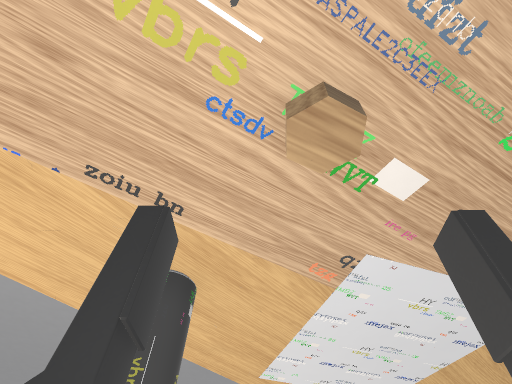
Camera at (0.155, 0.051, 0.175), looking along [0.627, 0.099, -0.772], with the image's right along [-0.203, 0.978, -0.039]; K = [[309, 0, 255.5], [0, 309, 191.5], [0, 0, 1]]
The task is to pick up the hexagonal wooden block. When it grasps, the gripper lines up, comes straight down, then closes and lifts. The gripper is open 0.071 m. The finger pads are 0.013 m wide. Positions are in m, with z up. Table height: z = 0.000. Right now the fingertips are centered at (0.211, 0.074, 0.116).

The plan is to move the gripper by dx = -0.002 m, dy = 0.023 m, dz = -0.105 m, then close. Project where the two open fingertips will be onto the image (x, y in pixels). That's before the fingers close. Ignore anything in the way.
(264, 90) and (398, 90)

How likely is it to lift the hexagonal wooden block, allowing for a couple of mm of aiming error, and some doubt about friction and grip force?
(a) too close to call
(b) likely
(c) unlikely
c
